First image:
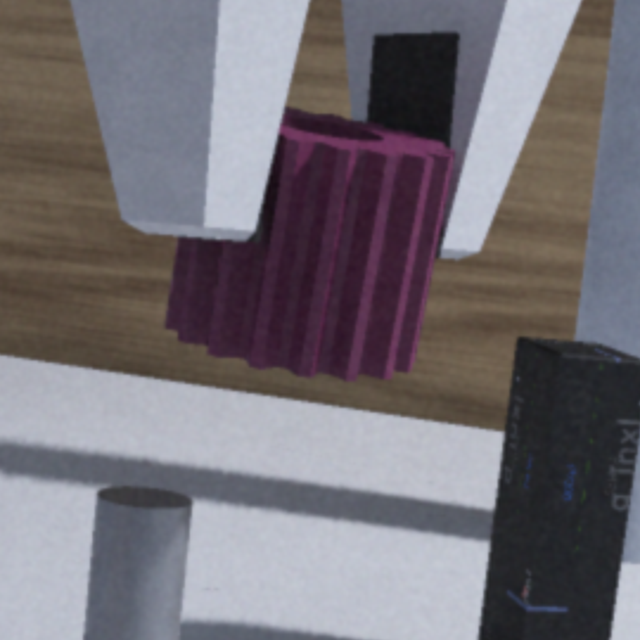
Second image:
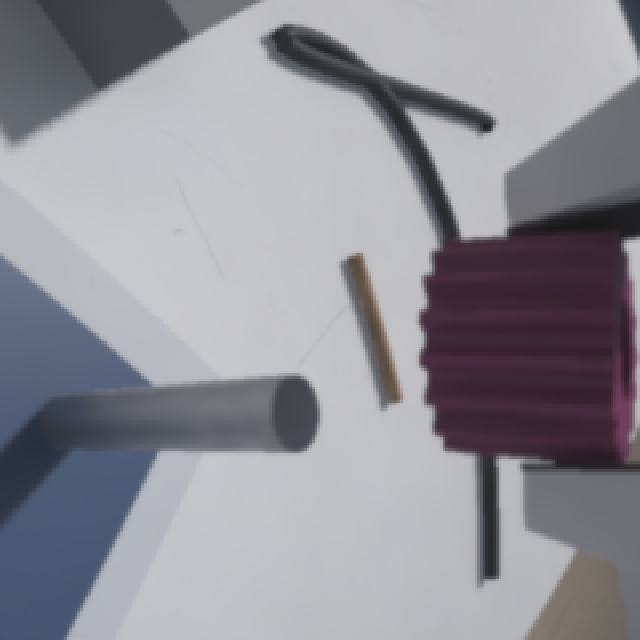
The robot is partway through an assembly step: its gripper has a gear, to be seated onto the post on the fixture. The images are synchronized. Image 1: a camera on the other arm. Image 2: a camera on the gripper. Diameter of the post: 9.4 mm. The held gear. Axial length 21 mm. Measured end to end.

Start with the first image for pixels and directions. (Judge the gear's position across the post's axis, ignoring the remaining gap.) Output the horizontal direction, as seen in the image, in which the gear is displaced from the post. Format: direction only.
right
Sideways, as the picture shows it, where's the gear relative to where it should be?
Too far right
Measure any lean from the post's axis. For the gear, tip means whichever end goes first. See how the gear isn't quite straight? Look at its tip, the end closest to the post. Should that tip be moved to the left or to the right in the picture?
Right
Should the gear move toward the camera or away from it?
away
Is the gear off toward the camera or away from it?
toward
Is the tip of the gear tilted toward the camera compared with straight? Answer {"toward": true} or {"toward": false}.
{"toward": false}
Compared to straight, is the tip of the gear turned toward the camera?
No
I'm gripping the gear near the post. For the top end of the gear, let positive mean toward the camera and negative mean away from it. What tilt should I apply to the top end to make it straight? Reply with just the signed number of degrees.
-8
